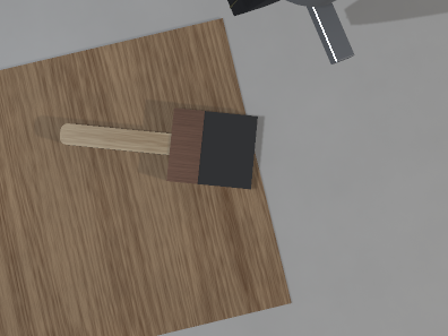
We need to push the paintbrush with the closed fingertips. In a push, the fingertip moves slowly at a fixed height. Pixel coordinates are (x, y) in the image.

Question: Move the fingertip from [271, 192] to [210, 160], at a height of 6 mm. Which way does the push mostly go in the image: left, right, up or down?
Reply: left

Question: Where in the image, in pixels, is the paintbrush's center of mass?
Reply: [180, 145]

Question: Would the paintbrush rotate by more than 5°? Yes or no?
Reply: No
